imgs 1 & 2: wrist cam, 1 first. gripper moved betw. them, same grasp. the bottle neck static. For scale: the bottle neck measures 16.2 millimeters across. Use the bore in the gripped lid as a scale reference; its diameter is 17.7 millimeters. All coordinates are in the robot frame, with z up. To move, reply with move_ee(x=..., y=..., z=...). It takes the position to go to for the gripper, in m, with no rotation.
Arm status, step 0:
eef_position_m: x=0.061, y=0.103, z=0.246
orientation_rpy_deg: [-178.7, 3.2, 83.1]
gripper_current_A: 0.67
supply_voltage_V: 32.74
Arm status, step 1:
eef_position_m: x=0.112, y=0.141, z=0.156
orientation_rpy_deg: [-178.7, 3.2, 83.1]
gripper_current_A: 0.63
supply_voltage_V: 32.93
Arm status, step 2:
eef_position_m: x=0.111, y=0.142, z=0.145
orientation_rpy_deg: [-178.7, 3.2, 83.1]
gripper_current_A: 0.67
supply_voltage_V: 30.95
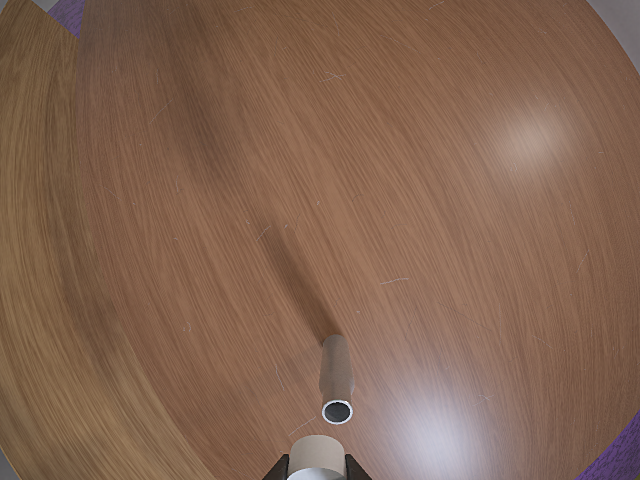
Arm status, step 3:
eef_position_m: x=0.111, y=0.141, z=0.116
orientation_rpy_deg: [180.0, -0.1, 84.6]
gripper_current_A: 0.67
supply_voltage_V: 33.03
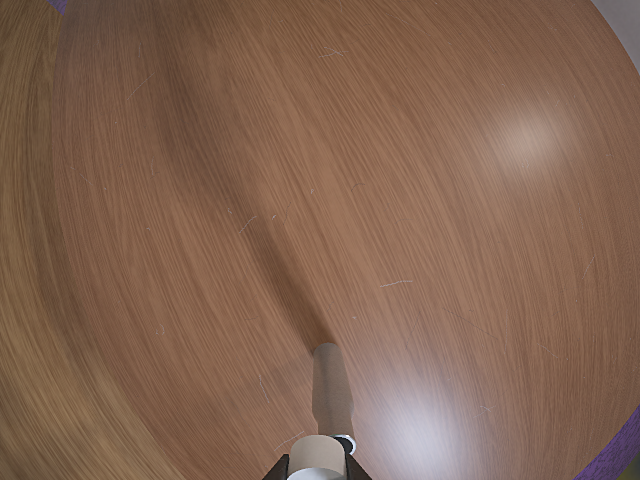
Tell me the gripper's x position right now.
0.111 m

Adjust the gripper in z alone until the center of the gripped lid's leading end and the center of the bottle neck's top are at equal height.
move_ee(x=0.111, y=0.141, z=0.112)

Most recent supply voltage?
33.03 V

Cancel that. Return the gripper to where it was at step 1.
move_ee(x=0.112, y=0.141, z=0.156)
